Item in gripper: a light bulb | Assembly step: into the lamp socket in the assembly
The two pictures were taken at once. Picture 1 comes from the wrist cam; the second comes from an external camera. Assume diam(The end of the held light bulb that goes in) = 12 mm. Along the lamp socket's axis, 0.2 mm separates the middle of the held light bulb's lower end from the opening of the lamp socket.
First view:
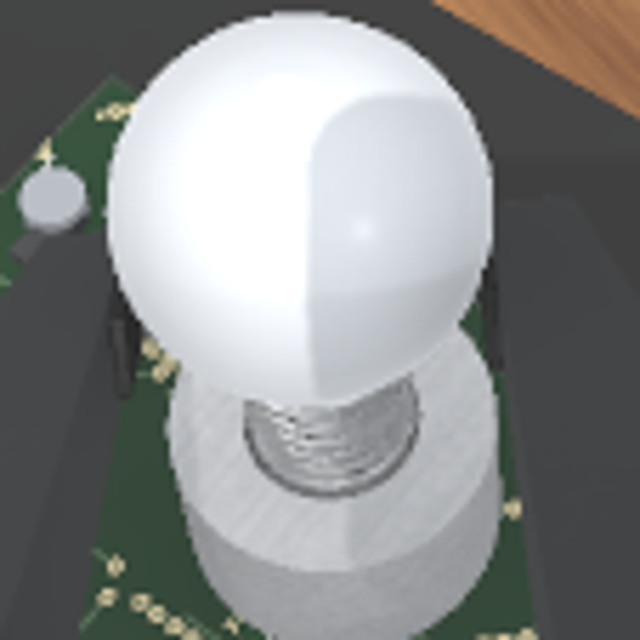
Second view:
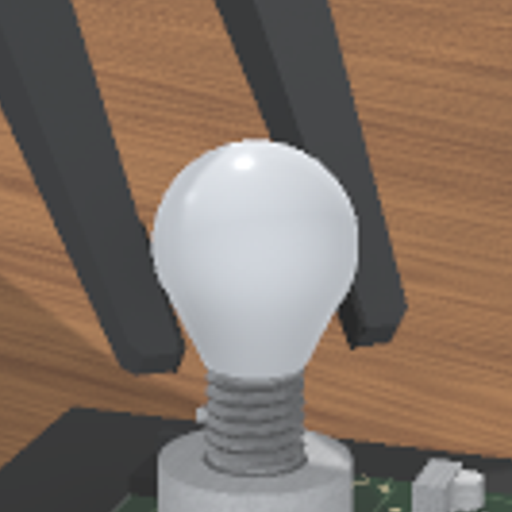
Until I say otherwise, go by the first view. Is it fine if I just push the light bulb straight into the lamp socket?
Yes. It's lined up and straight, so slide it straight in.

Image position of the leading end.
[331, 417]

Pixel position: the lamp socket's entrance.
[331, 418]

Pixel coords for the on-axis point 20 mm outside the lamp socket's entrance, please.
[308, 265]

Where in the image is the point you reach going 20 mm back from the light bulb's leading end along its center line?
[308, 263]

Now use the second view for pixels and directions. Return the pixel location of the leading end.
[255, 457]

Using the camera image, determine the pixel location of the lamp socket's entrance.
[255, 458]

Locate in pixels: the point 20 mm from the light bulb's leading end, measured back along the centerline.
[255, 296]

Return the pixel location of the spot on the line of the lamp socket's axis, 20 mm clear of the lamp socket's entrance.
[255, 297]

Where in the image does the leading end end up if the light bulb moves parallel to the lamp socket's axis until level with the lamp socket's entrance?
[255, 458]

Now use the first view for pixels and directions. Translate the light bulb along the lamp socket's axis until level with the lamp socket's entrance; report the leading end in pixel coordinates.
[331, 418]
